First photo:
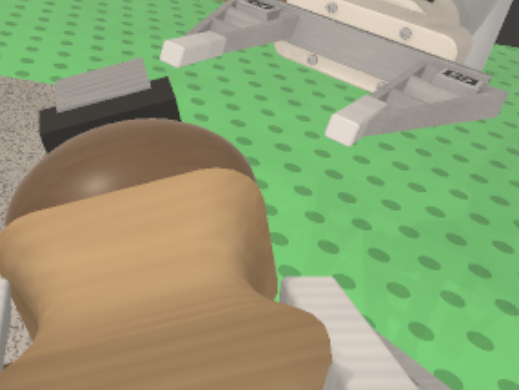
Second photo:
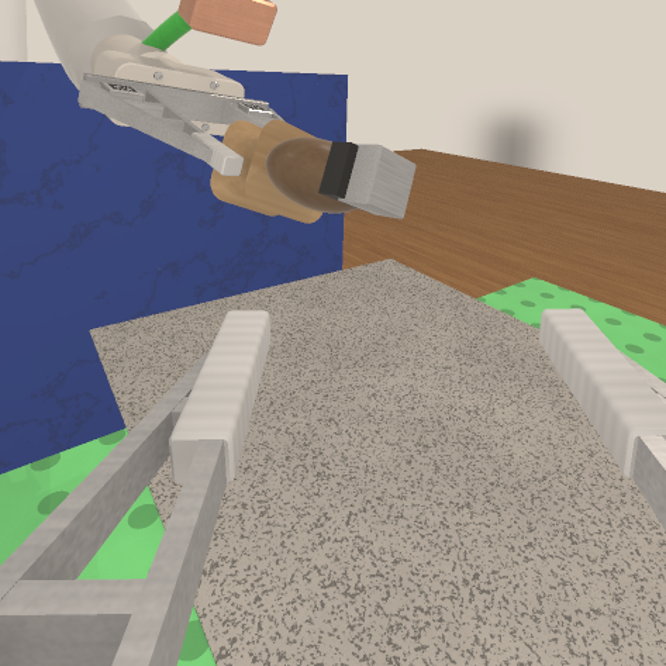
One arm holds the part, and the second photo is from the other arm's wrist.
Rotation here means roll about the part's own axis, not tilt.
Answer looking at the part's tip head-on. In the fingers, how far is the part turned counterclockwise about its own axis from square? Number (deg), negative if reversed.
-16
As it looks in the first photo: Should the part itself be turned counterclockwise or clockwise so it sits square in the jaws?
Clockwise
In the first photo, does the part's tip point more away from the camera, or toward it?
Away
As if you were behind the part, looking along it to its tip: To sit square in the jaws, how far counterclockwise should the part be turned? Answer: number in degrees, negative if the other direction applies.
-16
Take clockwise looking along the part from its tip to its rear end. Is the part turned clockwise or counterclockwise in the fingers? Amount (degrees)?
Clockwise, 16°
